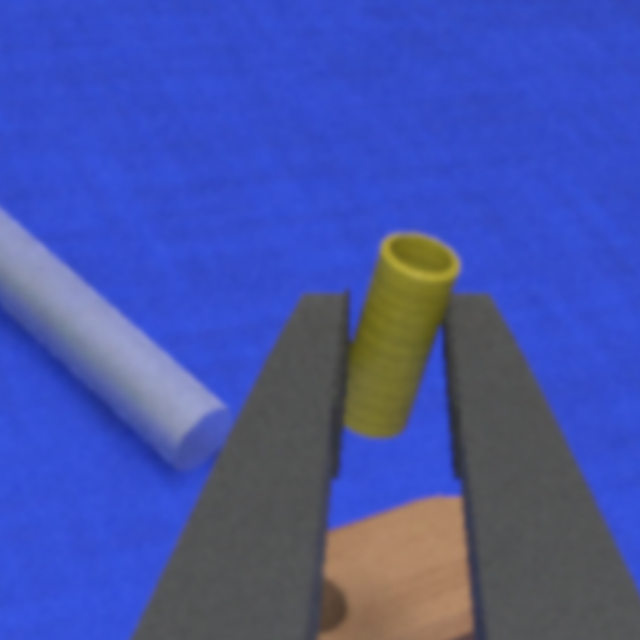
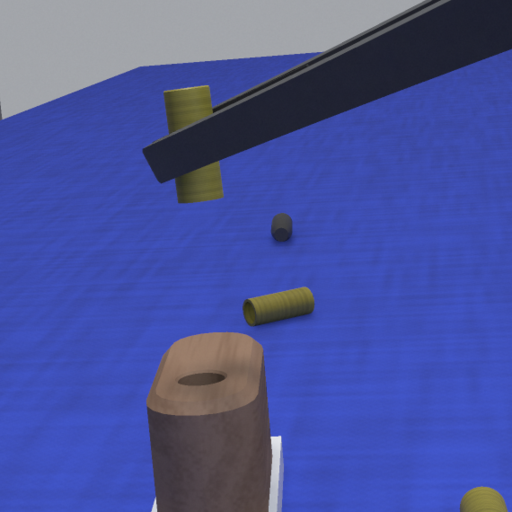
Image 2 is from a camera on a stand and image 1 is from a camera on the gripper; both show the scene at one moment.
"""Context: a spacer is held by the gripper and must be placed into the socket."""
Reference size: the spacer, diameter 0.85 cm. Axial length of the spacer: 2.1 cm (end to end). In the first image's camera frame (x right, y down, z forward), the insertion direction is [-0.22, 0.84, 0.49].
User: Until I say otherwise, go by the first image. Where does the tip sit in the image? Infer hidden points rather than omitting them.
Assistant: (370, 413)

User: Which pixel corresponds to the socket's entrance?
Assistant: (311, 600)

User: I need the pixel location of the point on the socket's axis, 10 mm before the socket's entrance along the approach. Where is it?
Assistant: (327, 542)

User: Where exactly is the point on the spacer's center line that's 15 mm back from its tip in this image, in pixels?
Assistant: (406, 299)

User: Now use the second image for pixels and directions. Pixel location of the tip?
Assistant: (200, 199)

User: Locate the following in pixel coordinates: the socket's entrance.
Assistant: (201, 377)

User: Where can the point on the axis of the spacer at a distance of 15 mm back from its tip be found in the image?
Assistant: (190, 118)

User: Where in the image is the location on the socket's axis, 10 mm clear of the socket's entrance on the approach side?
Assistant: (196, 326)

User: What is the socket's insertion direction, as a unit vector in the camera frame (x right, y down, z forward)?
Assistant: [0.09, 0.98, 0.15]

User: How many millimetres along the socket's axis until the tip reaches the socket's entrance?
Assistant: 34.3 mm

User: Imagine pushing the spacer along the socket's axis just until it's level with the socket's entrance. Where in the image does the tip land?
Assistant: (217, 380)

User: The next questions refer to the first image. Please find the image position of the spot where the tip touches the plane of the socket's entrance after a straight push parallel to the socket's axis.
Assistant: (309, 626)

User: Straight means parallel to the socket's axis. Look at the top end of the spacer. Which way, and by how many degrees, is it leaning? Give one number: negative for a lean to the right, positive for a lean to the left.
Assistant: -2°

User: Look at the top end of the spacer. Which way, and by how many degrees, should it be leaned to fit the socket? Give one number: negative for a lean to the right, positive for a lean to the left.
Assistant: +2°

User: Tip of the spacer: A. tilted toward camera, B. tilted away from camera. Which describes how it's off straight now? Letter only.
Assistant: A

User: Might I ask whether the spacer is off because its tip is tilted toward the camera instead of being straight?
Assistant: Yes

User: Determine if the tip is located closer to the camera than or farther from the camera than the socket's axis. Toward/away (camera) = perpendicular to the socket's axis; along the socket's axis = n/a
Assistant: Closer

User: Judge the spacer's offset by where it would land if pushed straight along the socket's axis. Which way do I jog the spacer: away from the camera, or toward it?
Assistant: away

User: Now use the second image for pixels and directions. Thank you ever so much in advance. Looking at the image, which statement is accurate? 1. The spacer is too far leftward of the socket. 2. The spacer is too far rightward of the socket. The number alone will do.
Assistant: 2

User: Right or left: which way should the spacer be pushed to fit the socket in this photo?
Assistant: It should be pushed to the left.
